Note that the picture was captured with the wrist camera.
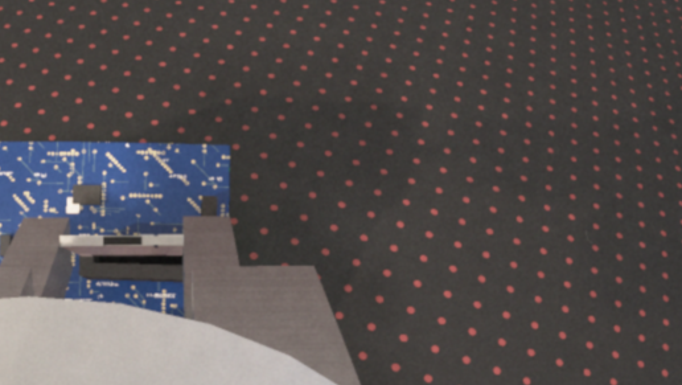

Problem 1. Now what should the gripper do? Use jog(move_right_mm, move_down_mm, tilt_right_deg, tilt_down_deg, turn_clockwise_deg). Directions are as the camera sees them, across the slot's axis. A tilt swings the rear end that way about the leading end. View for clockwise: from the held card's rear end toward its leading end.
jog(-0.1, -0.4, -1, -2, 2)

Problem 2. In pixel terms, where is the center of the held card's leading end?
(131, 251)

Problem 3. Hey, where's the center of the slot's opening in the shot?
(138, 258)

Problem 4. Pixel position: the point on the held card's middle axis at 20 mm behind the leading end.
(125, 245)

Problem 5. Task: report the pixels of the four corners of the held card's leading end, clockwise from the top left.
(81, 247), (182, 246), (182, 255), (81, 256)

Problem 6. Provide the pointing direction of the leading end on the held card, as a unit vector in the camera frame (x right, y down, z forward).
[0.01, 0.05, 1.00]

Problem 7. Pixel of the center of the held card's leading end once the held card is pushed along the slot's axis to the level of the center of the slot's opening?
(138, 260)

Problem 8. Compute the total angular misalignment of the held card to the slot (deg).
2

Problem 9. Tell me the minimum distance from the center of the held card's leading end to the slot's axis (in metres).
0.0004
